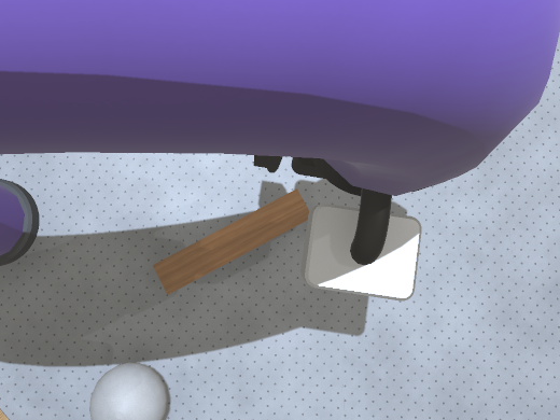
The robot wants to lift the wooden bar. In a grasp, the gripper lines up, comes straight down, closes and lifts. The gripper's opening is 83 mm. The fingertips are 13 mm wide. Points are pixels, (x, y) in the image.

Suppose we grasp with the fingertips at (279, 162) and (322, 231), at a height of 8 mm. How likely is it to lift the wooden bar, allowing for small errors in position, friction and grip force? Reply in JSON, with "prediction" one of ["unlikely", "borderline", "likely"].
{"prediction": "borderline"}
